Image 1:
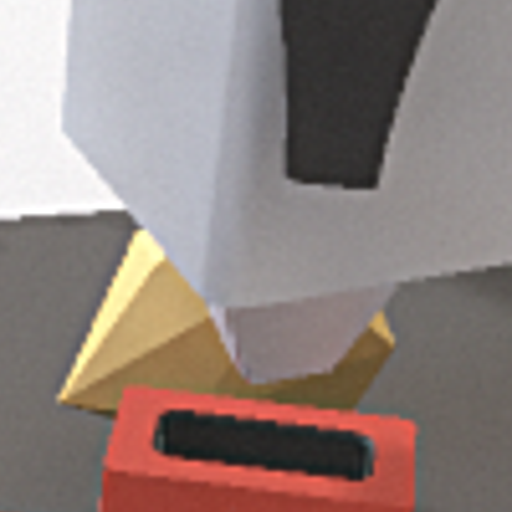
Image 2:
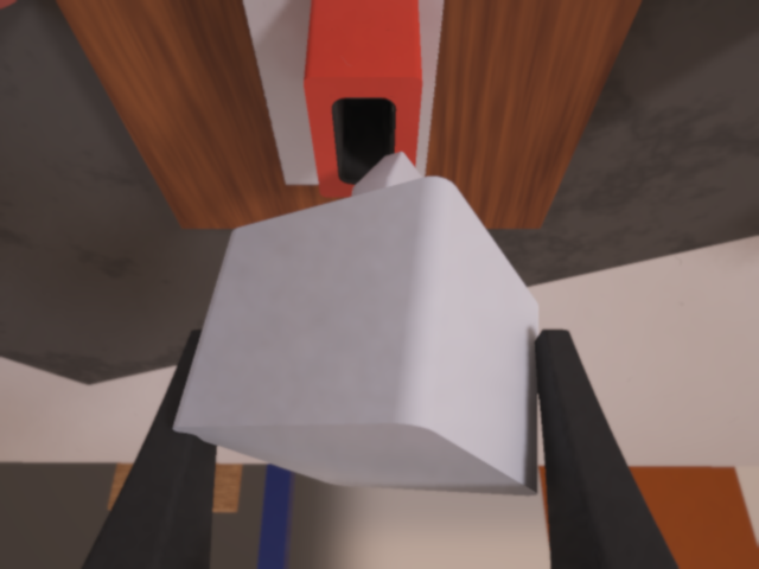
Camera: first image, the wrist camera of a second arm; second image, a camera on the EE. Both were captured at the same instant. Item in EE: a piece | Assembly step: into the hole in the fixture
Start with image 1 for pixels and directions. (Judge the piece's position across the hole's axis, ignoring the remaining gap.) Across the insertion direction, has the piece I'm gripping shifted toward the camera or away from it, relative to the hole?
It has shifted away from the camera.

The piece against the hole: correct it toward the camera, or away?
toward the camera

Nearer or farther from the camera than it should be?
farther

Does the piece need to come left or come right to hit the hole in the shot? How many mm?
Left, 1 mm

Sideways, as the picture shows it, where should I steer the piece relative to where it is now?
Further left

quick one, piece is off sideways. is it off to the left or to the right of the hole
to the right

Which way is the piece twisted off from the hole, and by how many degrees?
Counterclockwise, 31°

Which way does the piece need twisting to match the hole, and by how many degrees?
Clockwise, 31°

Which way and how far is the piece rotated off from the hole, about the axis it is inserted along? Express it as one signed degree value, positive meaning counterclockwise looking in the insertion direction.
+31°

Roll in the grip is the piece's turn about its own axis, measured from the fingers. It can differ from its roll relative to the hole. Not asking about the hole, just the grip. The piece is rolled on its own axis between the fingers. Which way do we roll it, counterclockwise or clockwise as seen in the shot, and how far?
Clockwise, 31°

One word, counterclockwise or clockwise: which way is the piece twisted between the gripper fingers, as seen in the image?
counterclockwise

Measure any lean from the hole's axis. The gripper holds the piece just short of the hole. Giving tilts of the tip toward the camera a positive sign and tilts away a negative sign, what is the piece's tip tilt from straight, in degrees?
-8°

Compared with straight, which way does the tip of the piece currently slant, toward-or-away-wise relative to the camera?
Away from the camera

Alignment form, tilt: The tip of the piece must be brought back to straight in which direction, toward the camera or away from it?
The tip must be brought back 8° toward the camera.
